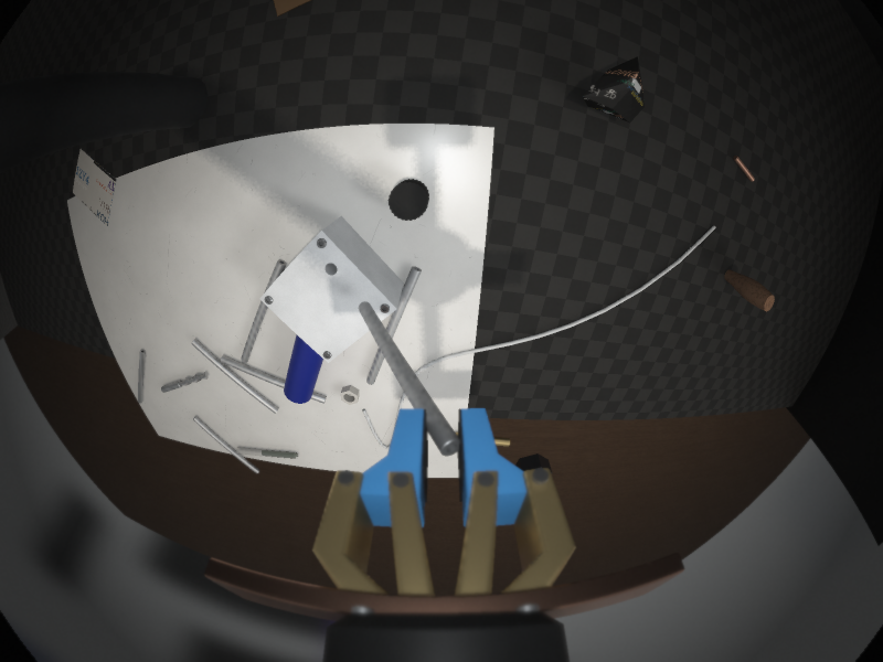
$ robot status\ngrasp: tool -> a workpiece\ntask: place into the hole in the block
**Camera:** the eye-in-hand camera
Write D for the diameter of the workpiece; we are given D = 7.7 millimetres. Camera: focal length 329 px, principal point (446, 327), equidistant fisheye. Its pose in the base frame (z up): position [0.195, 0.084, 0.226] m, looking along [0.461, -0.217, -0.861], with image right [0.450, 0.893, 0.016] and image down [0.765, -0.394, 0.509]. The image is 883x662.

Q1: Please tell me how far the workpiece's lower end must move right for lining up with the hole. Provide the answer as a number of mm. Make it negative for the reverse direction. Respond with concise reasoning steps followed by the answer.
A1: Tip at (364, 307), hole at (331, 269)
Gap along the axis ≈ 12.0 mm
Pushed straight in, it lands at (368, 298)
Its miss has a component of 33.3 px right
Scale that way ≈ 1.53 px/mm
Offset = 33.3 / 1.53 = 21.8 mm
Answer: -21.8
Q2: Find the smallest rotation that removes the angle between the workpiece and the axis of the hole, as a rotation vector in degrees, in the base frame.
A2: [23, -11, 0]
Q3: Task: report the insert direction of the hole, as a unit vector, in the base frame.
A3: [0.00, 0.00, -1.00]
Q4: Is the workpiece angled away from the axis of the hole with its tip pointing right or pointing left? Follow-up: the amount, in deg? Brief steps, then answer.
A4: Tip at (364, 307)
50 mm back along its center line: (389, 349)
If it were straight, that would be at (344, 356)
The difference has a component of 43.8 px right
At about 2.06 px/mm, that's 43.8 / 2.06 = 21.3 mm
Its tail end leans asin(21.3 / 50) = 25° that way, so its tip points left
Answer: left, 25°
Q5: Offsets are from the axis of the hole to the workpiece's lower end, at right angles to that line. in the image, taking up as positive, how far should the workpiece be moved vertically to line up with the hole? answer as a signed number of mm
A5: +20.7 mm
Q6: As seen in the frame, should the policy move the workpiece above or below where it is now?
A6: Above
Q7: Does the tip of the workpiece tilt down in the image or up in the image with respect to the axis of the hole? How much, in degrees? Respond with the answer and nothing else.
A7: down, 1°
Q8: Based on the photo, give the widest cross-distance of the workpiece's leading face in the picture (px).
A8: 13 px
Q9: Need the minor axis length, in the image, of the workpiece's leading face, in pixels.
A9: 11 px
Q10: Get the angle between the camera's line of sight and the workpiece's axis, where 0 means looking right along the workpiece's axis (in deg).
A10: 27°
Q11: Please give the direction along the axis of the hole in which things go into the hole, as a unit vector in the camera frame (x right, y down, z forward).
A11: [-0.02, -0.51, 0.86]
